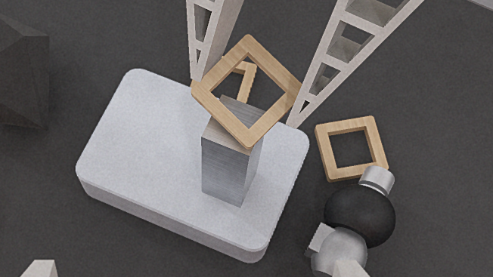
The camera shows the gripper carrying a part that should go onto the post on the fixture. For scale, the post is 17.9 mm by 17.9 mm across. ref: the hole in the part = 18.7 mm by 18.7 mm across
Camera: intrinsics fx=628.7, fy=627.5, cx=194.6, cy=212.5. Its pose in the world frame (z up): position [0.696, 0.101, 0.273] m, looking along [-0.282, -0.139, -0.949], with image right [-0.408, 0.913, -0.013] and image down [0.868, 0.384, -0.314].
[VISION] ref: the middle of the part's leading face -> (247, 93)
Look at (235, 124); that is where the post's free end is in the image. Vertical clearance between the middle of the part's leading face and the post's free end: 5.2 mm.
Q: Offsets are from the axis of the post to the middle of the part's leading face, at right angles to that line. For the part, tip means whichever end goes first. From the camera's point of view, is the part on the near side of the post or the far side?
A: The far side.
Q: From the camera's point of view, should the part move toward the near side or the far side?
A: Toward the near side.
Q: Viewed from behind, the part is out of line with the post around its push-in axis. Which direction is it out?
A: Clockwise
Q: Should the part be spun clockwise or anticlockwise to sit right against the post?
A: anticlockwise
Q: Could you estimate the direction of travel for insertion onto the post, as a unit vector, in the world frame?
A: [0.00, 0.00, -1.00]
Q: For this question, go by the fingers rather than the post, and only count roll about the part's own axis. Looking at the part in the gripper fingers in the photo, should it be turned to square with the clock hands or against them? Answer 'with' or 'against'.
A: against
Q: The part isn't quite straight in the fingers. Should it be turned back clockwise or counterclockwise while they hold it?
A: It should be turned back counterclockwise, 17 degrees.
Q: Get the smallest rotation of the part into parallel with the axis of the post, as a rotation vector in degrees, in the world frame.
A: [5, -13, 0]
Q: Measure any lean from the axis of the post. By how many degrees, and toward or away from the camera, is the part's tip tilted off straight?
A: 14 degrees, away from the camera.
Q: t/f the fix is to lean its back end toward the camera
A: false
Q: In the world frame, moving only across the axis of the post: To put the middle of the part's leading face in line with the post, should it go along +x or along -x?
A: +x
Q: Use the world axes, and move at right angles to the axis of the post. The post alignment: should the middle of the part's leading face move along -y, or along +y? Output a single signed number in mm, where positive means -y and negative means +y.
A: 0.1
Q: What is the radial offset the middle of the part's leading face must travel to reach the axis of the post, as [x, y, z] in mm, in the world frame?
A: [9.9, -0.1, 0.0]
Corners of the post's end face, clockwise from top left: (221, 94), (269, 112), (249, 156), (201, 136)
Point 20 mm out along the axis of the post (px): (238, 96)
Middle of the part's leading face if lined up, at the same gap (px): (236, 117)
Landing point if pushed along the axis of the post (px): (246, 101)
